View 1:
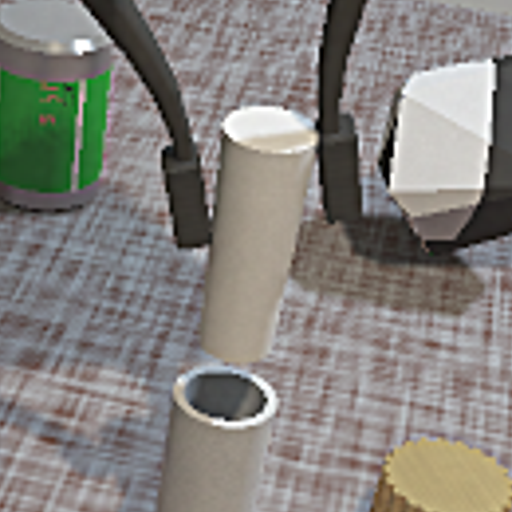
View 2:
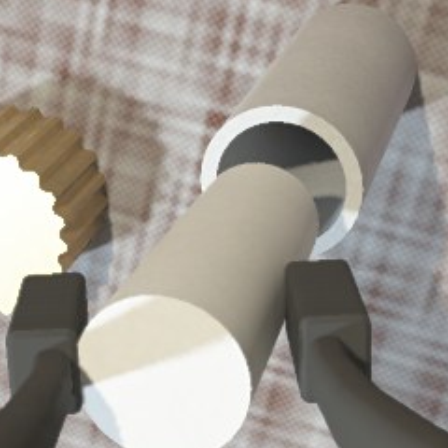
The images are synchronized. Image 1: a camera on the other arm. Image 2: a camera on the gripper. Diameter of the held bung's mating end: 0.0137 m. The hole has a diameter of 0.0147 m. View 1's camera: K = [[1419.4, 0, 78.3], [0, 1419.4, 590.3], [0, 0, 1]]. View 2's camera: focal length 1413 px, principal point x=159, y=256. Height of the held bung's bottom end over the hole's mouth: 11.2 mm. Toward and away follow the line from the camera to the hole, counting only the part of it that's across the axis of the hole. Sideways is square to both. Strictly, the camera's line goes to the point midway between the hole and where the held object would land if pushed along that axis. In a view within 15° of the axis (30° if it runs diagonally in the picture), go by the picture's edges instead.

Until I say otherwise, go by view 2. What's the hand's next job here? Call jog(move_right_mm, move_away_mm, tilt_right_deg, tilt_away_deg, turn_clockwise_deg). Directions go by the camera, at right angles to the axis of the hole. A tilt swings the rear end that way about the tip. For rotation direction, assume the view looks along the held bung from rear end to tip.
jog(0.0, 0.0, 0, 2, 0)
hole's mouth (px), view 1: x=225, y=395
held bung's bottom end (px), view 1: x=235, y=341
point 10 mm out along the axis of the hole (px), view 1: x=234, y=347
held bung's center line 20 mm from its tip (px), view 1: x=253, y=236
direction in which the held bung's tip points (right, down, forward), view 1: [-0.06, 0.71, 0.71]
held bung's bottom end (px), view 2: x=258, y=221
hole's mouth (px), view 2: x=280, y=184
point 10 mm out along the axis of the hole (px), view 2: x=261, y=217
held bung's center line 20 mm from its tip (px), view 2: x=213, y=293
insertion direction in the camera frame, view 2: [0.28, -0.38, 0.88]
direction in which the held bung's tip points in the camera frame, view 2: [0.27, -0.35, 0.90]
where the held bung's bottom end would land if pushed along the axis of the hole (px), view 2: x=280, y=184
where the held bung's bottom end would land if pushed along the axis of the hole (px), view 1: x=225, y=395
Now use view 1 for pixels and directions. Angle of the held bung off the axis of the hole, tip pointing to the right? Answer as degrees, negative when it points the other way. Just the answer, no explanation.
1
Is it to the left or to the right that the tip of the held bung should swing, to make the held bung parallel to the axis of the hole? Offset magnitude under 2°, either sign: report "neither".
neither
